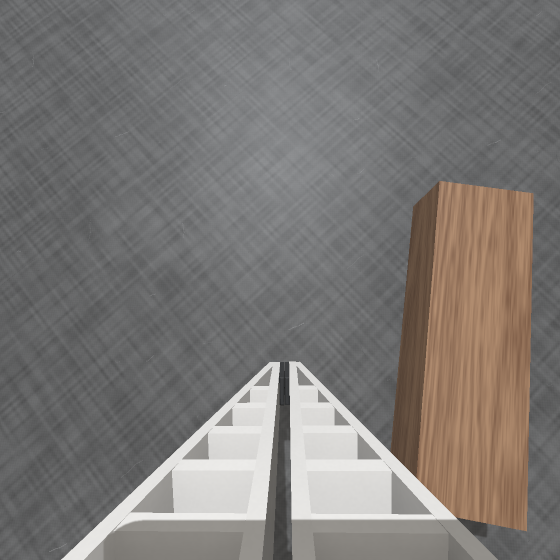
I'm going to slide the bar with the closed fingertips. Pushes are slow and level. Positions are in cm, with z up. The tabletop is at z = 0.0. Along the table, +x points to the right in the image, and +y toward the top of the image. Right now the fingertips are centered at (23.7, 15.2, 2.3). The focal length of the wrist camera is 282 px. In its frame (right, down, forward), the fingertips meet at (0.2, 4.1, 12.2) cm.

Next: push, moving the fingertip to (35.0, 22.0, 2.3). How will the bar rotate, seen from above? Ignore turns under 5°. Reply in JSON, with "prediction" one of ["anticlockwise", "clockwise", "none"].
{"prediction": "clockwise"}

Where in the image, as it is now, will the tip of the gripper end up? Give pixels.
(529, 221)

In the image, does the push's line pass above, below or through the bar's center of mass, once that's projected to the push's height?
Above it
